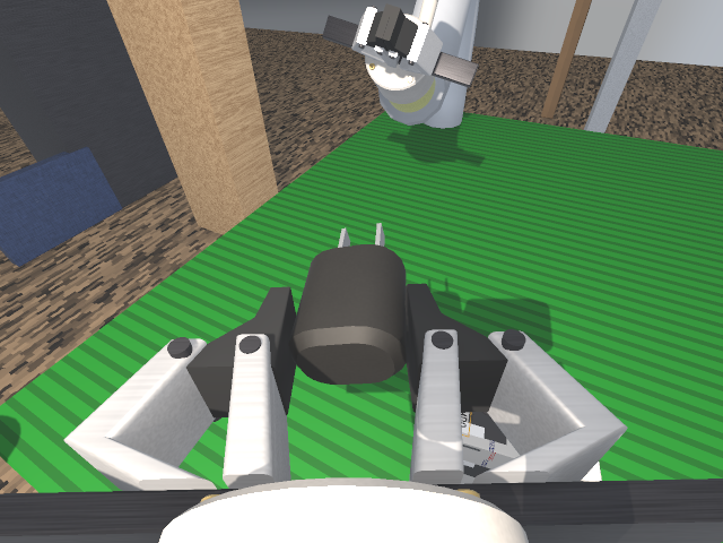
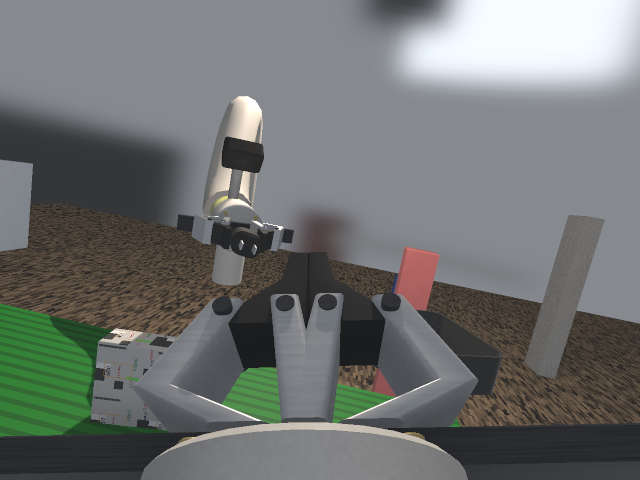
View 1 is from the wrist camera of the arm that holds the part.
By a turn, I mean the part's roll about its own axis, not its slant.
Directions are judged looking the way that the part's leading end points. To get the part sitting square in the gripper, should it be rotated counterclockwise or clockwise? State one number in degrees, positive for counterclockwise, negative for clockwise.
-12.6
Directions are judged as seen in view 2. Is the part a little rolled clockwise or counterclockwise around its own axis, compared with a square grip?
Clockwise
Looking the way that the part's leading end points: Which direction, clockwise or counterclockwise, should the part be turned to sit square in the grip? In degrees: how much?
Clockwise, 12.6°
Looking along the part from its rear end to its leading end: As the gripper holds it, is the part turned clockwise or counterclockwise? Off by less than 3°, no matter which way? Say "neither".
Counterclockwise
